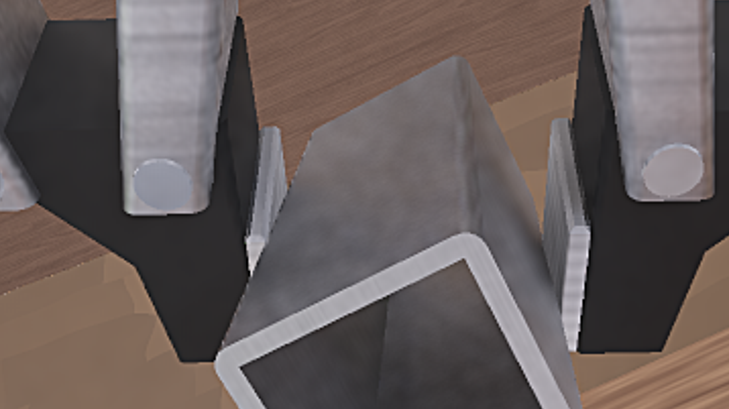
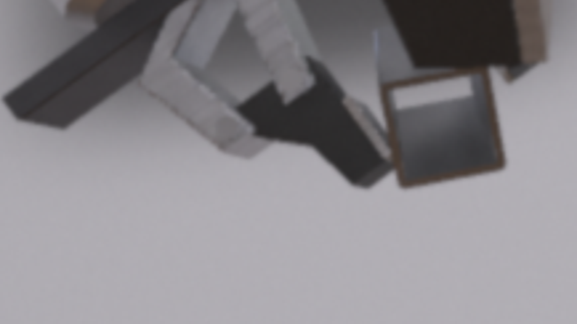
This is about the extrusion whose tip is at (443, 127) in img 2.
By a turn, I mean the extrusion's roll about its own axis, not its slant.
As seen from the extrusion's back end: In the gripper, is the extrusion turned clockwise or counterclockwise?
Counterclockwise
